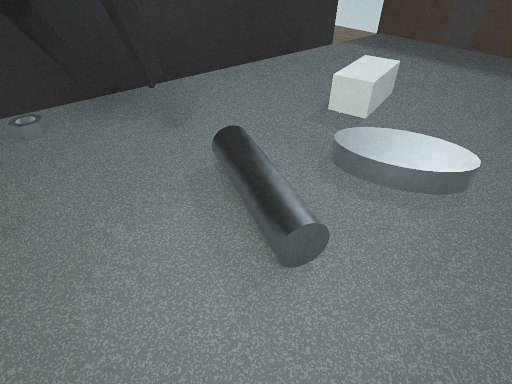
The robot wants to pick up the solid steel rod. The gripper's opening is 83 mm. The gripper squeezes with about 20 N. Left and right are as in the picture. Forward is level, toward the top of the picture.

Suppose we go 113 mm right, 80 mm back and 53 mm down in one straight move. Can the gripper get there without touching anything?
No
